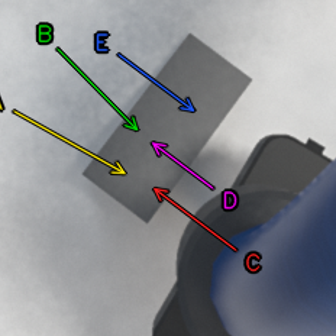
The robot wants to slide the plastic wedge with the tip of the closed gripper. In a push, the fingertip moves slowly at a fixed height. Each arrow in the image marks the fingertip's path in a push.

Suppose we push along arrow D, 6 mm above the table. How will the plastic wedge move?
It slides along with almost no turn.
